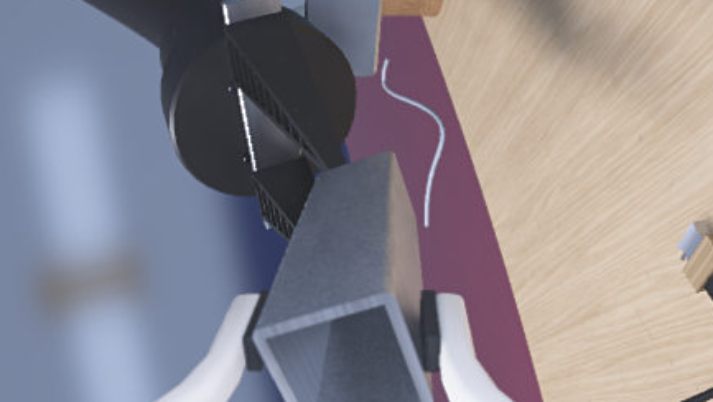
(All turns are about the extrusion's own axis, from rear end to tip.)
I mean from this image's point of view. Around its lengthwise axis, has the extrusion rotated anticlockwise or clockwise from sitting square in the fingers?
anticlockwise
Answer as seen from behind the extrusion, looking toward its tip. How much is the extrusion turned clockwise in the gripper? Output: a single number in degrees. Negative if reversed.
-17.9
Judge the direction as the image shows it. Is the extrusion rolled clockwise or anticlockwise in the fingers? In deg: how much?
anticlockwise, 17.9°
